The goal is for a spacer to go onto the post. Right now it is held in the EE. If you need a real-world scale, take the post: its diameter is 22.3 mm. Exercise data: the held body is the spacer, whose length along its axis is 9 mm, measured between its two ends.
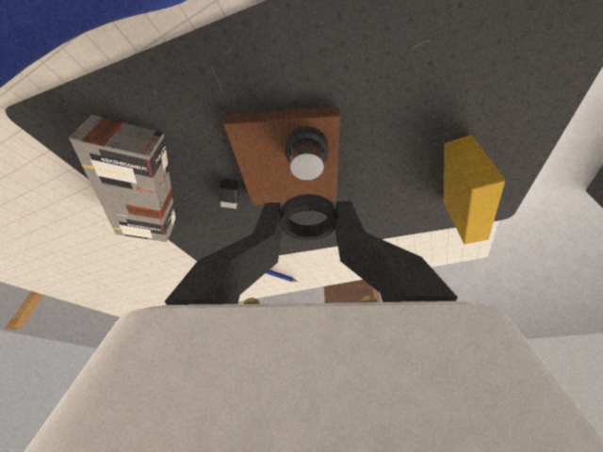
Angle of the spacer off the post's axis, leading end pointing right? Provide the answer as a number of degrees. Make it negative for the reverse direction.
0
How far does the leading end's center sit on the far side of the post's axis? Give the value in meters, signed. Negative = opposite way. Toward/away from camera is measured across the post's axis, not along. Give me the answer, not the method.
0.0000
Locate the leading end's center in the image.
[308, 212]
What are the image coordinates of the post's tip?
[306, 167]
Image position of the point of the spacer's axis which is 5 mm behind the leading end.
[308, 219]
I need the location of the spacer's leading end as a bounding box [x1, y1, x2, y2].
[281, 193, 335, 228]
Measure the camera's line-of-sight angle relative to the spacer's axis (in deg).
50 deg
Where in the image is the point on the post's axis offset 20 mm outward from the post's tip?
[307, 188]
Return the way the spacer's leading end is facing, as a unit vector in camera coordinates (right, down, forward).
[-0.01, -0.79, 0.61]
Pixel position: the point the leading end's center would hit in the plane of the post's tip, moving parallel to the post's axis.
[307, 167]
